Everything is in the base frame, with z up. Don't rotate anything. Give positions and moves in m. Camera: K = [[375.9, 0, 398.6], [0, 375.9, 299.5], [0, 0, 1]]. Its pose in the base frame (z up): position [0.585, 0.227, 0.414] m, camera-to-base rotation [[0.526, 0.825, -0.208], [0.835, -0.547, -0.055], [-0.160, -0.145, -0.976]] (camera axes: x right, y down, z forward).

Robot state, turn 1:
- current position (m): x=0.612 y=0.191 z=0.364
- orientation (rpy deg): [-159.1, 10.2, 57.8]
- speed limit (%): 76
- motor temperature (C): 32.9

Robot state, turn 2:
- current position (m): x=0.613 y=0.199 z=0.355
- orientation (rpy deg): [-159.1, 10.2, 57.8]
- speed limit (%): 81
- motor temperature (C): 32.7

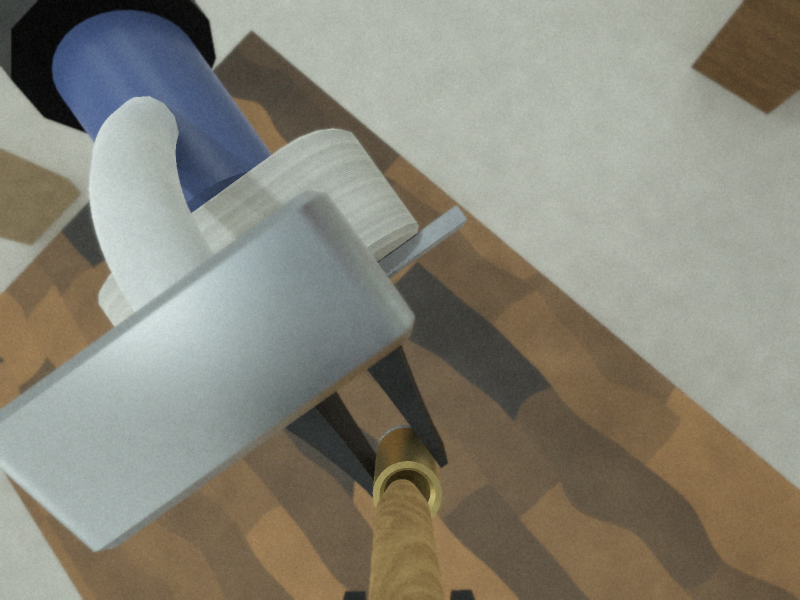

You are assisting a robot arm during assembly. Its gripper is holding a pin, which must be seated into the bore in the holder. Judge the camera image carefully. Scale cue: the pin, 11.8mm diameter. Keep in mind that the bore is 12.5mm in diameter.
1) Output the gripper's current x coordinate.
0.613 m
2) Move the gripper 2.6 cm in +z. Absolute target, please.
x=0.613 y=0.199 z=0.381
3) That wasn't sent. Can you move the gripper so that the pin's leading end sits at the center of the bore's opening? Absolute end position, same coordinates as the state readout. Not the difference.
x=0.617 y=0.196 z=0.341
